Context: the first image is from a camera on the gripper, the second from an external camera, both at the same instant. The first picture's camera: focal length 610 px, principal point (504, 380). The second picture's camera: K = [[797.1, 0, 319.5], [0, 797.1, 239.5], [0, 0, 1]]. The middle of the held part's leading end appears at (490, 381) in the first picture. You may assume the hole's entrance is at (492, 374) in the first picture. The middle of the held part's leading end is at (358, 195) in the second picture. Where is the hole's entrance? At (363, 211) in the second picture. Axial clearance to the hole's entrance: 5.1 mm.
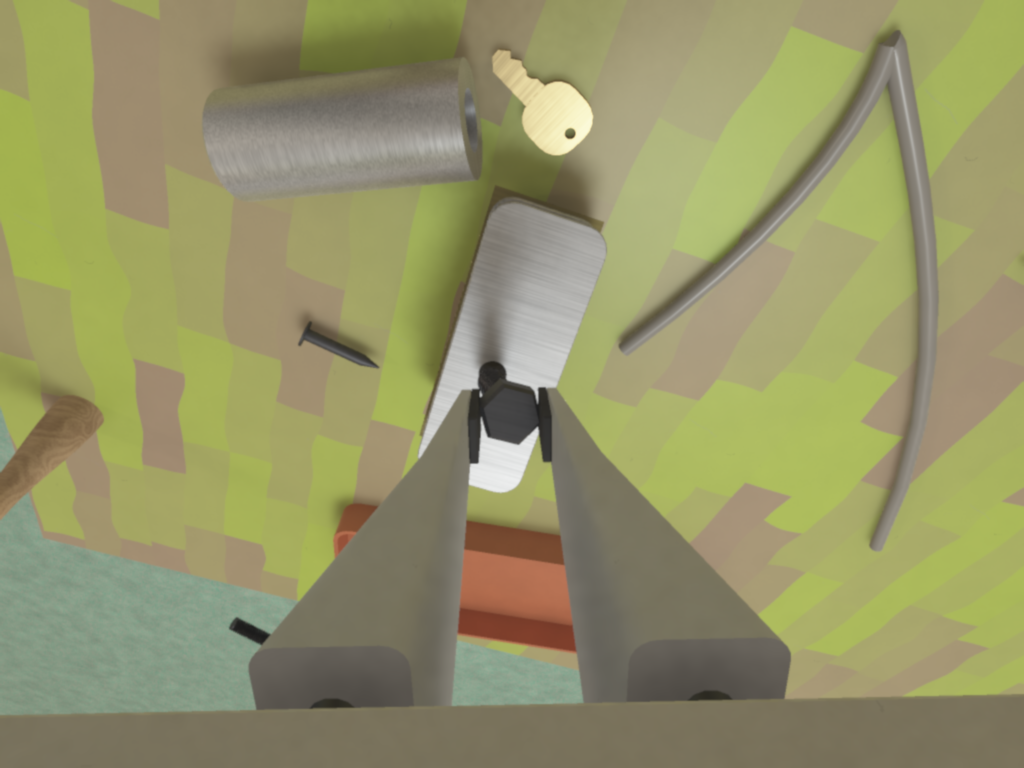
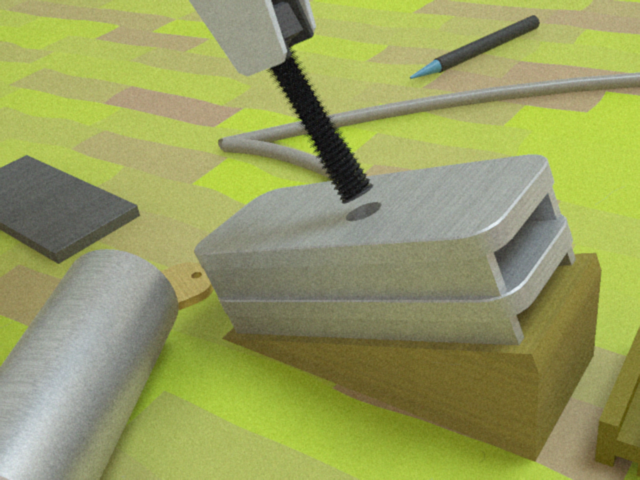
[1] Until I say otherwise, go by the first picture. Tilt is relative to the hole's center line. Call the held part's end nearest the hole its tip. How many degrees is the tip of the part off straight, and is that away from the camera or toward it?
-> 11°, away from the camera

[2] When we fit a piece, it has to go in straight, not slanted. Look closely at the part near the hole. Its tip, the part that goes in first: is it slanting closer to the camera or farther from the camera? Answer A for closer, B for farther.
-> B

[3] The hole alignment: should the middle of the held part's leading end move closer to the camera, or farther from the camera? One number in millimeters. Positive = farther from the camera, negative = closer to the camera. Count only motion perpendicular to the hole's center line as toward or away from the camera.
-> -0.7

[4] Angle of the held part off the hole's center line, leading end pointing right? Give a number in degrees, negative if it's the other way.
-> -7

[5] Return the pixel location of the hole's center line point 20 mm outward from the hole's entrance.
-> (491, 395)

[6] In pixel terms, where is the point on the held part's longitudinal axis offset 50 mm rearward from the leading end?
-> (510, 413)

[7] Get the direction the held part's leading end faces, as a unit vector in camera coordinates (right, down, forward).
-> [-0.13, -0.17, 0.98]

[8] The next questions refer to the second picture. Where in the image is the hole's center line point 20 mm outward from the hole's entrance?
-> (335, 145)

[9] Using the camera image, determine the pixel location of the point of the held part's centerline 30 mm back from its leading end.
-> (301, 96)

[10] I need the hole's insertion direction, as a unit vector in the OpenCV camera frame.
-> [0.39, 0.85, 0.35]

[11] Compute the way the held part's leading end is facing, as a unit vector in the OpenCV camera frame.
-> [0.50, 0.85, 0.16]

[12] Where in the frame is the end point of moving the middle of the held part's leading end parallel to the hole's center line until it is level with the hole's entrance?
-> (365, 211)

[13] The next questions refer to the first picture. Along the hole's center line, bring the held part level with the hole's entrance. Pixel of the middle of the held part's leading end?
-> (491, 376)
